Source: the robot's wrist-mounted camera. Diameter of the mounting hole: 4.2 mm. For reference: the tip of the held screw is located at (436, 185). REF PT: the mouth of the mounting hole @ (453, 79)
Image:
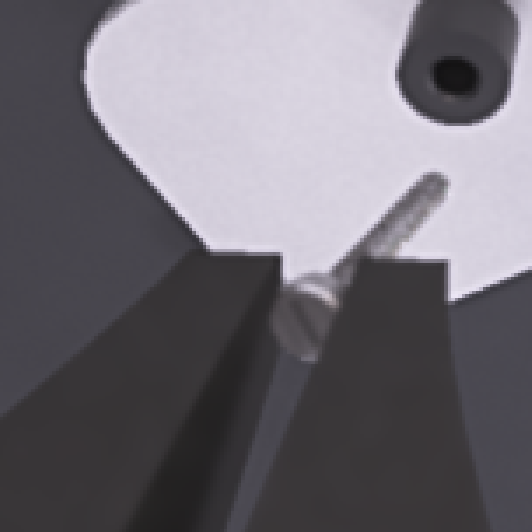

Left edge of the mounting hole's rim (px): (431, 74)
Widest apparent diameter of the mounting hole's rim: 47 px
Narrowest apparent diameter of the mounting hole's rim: 38 px
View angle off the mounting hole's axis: 34.3°
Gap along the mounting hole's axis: 8.9 mm
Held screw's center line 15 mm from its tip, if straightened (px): (408, 304)
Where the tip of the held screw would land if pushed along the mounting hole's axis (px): (449, 126)
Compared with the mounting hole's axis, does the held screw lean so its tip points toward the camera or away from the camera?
Away
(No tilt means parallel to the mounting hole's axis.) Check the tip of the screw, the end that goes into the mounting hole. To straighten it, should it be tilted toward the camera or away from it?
Toward the camera
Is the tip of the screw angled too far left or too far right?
Too far right
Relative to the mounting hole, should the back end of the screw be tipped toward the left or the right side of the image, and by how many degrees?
Toward the right side, 14.0 degrees
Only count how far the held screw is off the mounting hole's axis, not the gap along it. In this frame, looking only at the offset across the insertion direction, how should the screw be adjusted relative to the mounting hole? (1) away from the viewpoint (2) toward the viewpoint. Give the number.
2
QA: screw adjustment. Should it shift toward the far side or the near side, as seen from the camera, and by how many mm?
Near side, 5.2 mm
